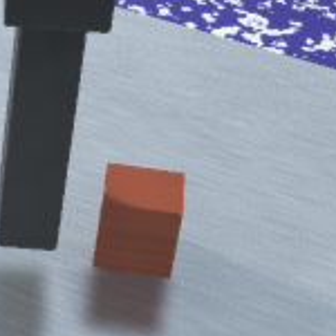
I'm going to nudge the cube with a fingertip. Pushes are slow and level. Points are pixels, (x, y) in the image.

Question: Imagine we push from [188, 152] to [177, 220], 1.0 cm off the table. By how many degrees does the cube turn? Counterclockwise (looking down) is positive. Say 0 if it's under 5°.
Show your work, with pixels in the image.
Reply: In the image, it goes mostly down.
The center of mass is at [138, 219]. Projected to the push's height, it's at [137, 227].
The push's line passes right of the center of mass.
Pushing down, right of the center of mass, turns it clockwise.
Answer: -43
